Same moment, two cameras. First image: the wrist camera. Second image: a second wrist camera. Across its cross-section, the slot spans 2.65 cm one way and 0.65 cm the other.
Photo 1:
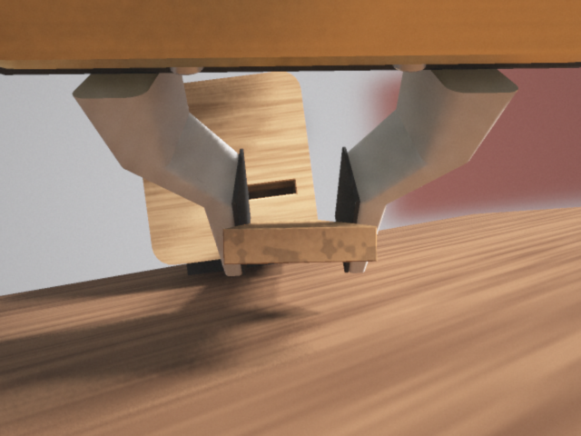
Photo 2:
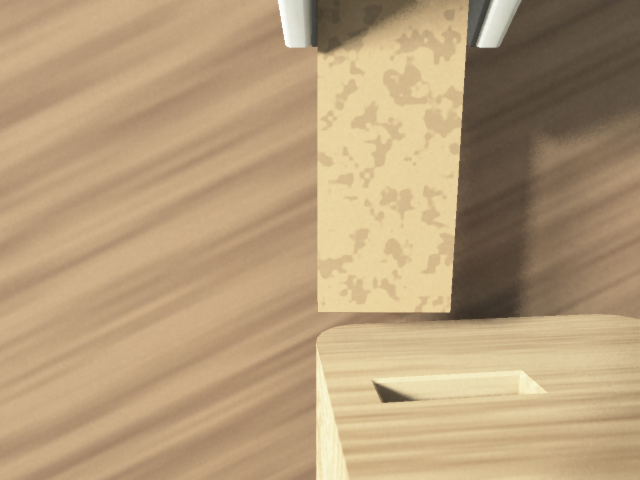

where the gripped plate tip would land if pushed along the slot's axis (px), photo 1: (290, 226)
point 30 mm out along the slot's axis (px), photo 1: (263, 184)
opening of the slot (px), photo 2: (456, 385)
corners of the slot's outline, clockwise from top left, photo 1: (237, 187), (294, 179), (296, 193), (239, 200)
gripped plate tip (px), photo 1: (290, 227)
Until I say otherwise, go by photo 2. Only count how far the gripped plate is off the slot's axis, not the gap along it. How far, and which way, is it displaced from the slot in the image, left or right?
14.0 mm left
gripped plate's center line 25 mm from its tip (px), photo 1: (291, 229)
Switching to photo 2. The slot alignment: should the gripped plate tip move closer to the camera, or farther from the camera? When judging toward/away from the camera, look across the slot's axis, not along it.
closer
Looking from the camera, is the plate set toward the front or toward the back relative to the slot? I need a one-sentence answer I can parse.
It is set toward the back.
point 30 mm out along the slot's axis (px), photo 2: (468, 208)
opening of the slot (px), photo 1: (267, 190)
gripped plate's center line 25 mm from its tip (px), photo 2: (385, 183)
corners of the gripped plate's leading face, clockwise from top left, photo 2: (317, 302), (441, 303), (450, 313), (317, 313)
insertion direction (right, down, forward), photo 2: [0.00, 0.98, 0.19]
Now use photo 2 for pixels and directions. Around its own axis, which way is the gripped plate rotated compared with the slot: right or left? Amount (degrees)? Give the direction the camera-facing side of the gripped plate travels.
6.3° left
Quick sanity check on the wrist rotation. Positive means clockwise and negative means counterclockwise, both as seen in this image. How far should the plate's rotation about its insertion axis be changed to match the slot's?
-6.3°
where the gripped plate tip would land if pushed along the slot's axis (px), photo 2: (380, 342)
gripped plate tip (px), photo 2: (381, 307)
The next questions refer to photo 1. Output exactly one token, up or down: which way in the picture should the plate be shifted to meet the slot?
up
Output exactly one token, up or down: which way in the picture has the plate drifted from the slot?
down
